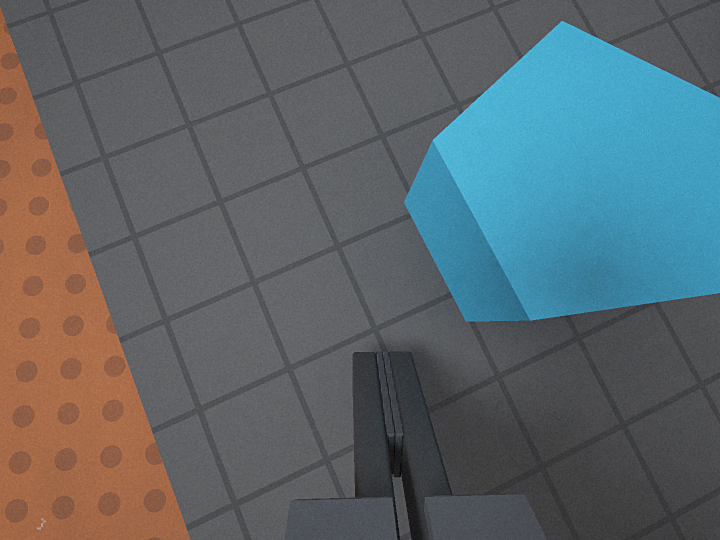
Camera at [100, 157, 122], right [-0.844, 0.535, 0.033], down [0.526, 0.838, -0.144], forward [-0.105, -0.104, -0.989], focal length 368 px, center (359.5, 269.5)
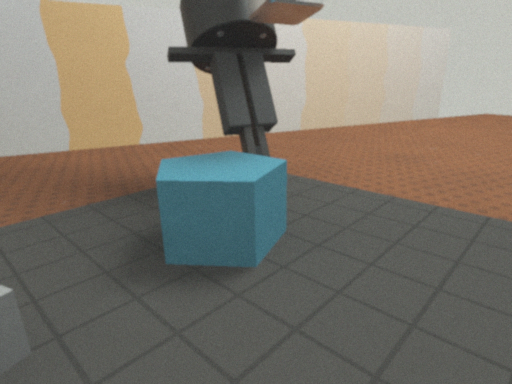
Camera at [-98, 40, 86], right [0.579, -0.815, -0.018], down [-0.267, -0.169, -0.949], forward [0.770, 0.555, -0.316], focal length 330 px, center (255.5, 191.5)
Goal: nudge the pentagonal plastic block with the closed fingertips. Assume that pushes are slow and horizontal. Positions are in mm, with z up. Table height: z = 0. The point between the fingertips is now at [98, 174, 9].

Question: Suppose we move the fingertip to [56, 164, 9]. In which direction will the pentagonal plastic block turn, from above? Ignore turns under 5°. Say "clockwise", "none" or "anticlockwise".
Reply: none
